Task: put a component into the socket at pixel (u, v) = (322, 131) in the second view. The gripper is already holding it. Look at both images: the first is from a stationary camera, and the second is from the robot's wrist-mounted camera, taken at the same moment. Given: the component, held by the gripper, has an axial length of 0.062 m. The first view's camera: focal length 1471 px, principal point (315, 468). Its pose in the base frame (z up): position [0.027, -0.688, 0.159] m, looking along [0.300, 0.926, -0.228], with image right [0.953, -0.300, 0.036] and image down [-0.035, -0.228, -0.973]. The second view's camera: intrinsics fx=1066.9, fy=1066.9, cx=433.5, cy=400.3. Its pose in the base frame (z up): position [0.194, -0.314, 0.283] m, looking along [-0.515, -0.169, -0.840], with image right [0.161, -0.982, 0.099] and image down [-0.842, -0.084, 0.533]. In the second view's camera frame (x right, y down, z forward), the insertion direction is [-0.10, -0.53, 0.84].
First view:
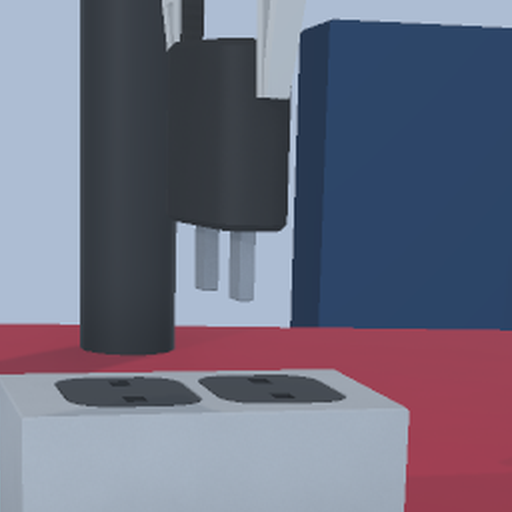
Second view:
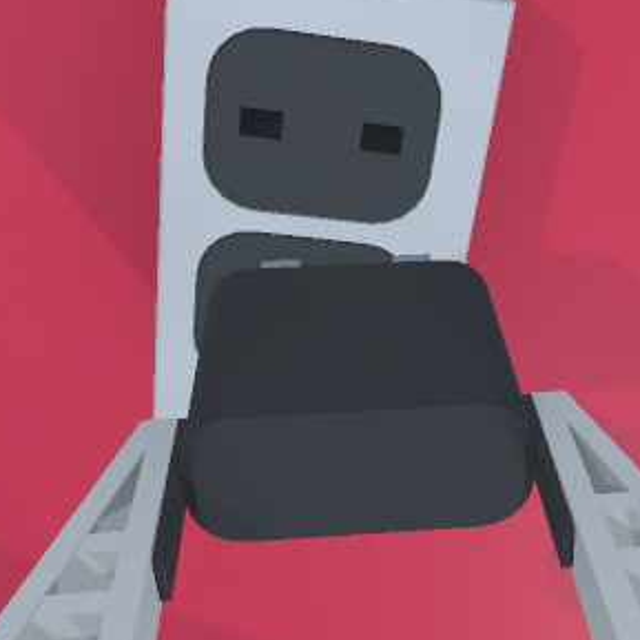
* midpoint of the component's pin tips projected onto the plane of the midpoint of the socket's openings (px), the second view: (342, 210)
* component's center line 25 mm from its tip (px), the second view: (351, 338)
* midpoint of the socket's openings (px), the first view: (270, 388)

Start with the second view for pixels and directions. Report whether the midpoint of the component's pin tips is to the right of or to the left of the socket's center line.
right

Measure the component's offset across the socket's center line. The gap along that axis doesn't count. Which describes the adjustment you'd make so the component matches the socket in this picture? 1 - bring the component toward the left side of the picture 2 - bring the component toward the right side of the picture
1
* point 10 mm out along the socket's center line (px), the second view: (322, 149)
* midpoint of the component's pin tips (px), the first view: (223, 294)

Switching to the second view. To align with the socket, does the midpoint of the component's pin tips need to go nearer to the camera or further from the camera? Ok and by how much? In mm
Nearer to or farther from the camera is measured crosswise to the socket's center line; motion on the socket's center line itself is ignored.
15.4 mm nearer

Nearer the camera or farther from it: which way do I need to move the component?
Nearer the camera.

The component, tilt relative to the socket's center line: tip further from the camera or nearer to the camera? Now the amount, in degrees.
0°

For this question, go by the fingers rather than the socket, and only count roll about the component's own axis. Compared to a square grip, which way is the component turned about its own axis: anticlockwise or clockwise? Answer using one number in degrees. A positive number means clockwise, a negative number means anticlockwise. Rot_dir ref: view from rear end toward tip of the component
+1
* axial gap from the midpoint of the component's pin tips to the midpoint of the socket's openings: 25.2 mm
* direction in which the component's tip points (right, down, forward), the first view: [-0.04, 0.97, 0.23]
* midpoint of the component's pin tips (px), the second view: (346, 267)

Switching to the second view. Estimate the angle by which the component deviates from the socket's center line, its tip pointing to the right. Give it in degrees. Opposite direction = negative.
0
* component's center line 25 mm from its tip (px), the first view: (225, 194)
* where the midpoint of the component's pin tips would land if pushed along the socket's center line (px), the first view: (221, 393)
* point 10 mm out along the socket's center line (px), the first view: (271, 350)

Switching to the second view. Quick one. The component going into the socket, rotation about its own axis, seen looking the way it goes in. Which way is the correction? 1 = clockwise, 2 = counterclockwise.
1

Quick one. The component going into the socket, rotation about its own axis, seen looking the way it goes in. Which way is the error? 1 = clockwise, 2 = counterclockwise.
2
